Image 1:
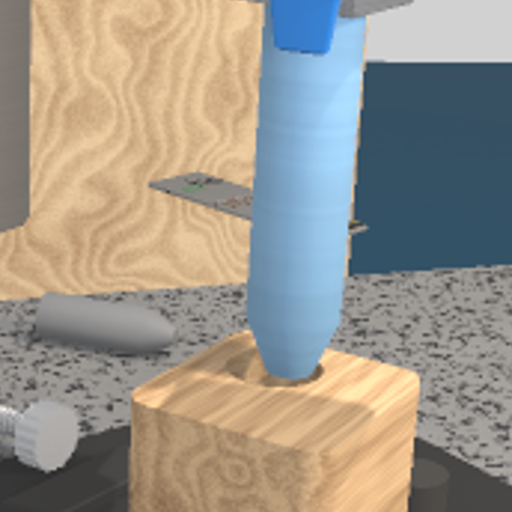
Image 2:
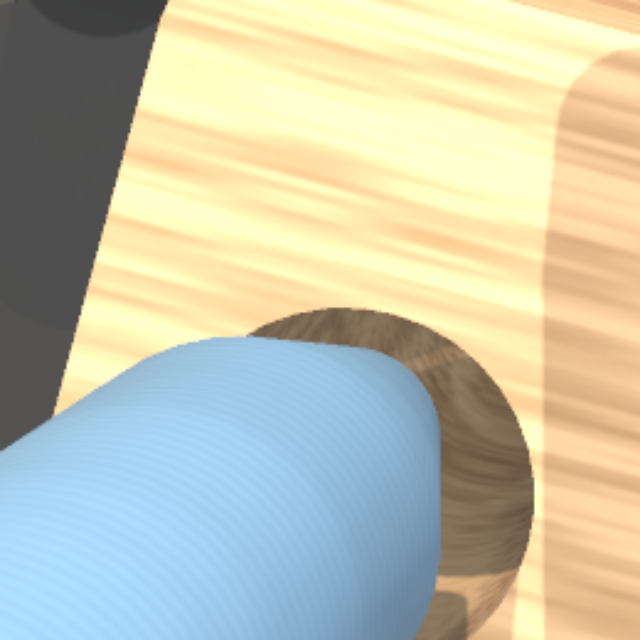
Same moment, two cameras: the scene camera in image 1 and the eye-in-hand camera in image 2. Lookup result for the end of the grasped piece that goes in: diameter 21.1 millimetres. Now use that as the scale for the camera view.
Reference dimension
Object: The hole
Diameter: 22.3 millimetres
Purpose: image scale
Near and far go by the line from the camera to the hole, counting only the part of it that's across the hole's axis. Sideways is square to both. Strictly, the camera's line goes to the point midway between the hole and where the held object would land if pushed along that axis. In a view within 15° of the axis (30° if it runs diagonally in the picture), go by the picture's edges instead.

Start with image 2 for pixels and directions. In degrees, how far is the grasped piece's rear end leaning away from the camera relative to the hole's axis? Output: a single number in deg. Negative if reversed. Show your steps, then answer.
Tip at (349, 438)
20 mm back along its center line: (159, 610)
If it were straight, that would be at (162, 611)
The difference has a component of 0.7 px farther from the camera
At about 20.81 px/mm, that's 0.7 / 20.81 = 0.0 mm
Its rear end leans asin(0.0 / 20) = 0° that way
Answer: 0
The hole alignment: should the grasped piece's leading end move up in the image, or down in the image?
down
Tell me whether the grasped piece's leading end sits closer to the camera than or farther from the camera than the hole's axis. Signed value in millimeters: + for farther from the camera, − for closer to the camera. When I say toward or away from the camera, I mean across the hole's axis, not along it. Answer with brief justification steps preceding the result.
Image 2: tip at (349, 438), hole at (344, 496)
Image 1: tip at (289, 369), hole at (274, 367)
Let g be the gap along the axis, d the offset away from image 2's camera, and s the offset downward in image 2
s ≈ -2.3 mm
In image 2 it looks -2.2 mm out along the axis: 0.54 g + 0.84 d + 0.01 s = -2.2
In image 1 it looks -0.3 mm out along the axis: 0.92 g + 0.33 d - 0.2 s = -0.3
Solving: g = 0.1 mm, d = -2.7 mm
Answer: -2.7
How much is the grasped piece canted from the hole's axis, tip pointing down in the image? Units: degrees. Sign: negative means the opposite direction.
0
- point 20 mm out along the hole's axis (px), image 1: (279, 284)
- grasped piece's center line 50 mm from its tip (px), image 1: (305, 153)
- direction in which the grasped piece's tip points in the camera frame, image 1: [-0.10, 0.92, 0.38]
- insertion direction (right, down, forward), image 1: [-0.10, 0.92, 0.39]
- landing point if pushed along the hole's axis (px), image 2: (350, 436)
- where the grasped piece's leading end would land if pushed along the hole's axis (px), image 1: (289, 370)
